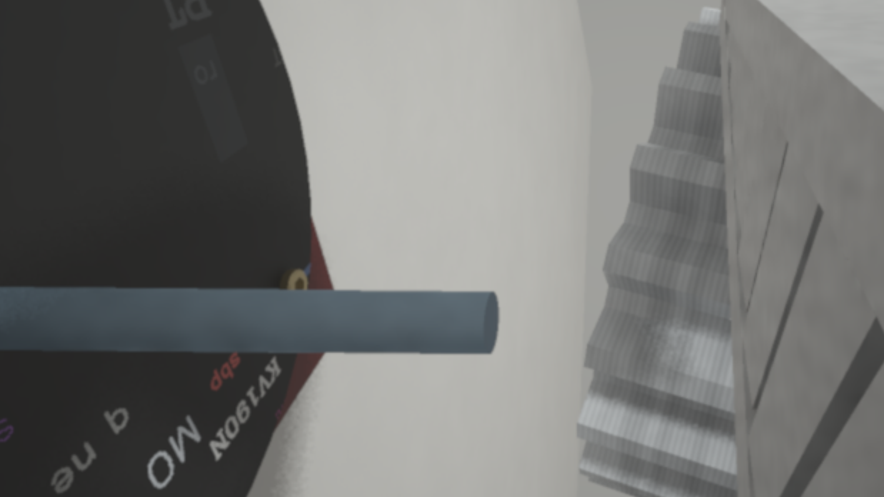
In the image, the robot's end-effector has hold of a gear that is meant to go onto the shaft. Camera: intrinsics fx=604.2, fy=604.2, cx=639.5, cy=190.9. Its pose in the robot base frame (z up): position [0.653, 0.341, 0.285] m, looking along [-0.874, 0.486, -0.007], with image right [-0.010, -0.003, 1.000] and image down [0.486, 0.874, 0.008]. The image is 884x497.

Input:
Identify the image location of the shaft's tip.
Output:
(491, 322)
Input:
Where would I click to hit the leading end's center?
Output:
(661, 240)
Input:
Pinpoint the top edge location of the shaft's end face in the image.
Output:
(493, 291)
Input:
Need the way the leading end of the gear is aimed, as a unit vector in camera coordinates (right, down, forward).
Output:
[-0.95, -0.23, 0.19]
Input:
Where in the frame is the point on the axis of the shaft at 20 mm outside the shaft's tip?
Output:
(695, 324)
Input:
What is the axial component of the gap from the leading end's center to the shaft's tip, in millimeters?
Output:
16.6 mm
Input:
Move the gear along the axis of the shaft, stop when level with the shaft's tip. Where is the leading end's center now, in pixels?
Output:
(490, 239)
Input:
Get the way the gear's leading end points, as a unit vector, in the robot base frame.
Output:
[-0.27, -0.10, -0.96]
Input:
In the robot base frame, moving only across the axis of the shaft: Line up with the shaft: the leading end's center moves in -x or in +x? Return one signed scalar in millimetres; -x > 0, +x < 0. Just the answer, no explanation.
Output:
-3.4
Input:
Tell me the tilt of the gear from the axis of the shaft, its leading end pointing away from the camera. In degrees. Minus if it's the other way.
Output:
9
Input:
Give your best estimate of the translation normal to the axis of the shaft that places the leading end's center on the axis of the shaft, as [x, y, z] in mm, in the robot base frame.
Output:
[3.4, 7.5, 0.0]
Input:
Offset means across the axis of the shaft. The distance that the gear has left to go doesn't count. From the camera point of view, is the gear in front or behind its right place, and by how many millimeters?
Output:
In front, 1.9 mm
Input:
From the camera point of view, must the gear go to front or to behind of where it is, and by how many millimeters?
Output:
To behind, 1.9 mm
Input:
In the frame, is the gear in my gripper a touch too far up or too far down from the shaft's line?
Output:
up
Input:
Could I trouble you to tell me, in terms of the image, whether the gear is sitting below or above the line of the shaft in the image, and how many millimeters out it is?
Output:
Above, 8.0 mm
